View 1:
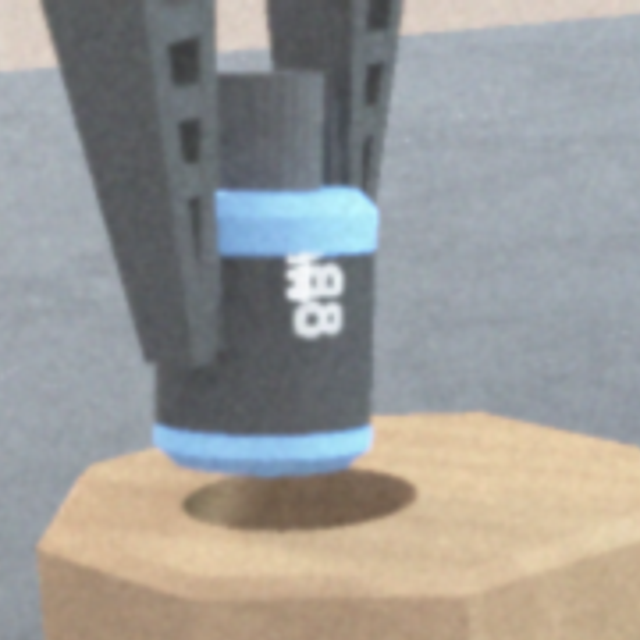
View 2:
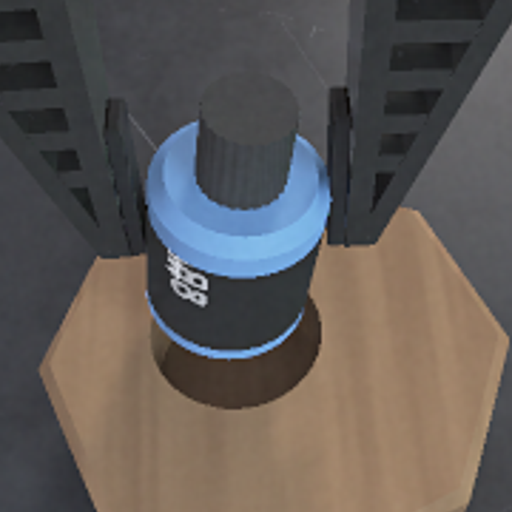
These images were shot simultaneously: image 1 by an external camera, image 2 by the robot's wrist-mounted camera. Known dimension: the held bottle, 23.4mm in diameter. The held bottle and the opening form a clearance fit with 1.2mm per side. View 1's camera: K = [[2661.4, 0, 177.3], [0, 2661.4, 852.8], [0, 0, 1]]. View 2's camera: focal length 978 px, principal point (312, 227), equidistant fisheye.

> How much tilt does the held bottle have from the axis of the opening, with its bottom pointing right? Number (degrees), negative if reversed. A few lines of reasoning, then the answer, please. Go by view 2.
Bottom at (225, 295)
30 mm back along its center line: (242, 166)
If it were straight, that would be at (211, 165)
The difference has a component of 30.9 px right
At about 8.11 px/mm, that's 30.9 / 8.11 = 3.8 mm
Its back end leans asin(3.8 / 30) = 7° that way, so its bottom points left
Final answer: -7

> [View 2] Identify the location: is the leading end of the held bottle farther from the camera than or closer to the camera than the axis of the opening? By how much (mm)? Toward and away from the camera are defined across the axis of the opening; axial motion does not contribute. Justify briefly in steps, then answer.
View 2: bottom at (225, 295), opening at (235, 331)
View 1: bottom at (262, 461), opening at (299, 498)
Let g be the gap along the axis, d the offset away from view 2's camera, and s the offset to the right in view 2
s ≈ -0.9 mm
In view 2 it looks 5.4 mm out along the axis: 0.51 g + 0.86 d + 0.01 s = 5.4
In view 1 it looks 4.2 mm out along the axis: 0.96 g + 0.12 d + 0.24 s = 4.2
Solving: g = 4.1 mm, d = 3.8 mm
Final answer: 3.8 mm farther

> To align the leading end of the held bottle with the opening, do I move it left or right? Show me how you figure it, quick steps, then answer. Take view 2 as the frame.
Bottom at (225, 295), opening at (235, 331)
Gap along the axis ≈ 4.1 mm
Pushed straight in, it lands at (227, 310)
Its miss has a component of 6.0 px left
Scale that way ≈ 6.64 px/mm
Offset = 6.0 / 6.64 = 0.9 mm
Final answer: right

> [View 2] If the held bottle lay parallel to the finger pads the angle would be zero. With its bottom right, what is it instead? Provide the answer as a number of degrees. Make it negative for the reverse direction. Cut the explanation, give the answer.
-7
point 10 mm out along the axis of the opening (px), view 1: (295, 407)
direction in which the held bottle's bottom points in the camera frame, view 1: [0.00, 0.96, 0.29]
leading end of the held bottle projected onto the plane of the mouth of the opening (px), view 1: (264, 498)
